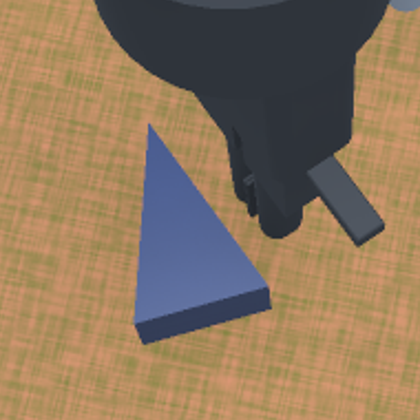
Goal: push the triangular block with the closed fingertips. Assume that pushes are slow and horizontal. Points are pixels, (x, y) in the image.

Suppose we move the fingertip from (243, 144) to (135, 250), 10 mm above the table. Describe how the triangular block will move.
It slides, and turns counterclockwise by about 50° (seen from above).
